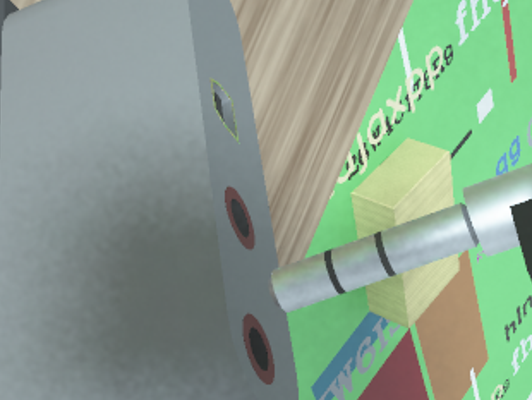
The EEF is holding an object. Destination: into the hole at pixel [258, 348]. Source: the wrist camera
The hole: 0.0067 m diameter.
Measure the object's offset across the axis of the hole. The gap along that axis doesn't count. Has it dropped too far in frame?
No
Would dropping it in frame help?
Yes
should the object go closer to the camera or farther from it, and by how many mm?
farther from the camera, 6.3 mm
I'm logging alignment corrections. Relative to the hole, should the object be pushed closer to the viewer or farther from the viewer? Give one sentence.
It should be pushed farther from the viewer.
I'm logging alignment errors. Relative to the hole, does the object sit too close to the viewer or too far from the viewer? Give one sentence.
It sits too close to the viewer.
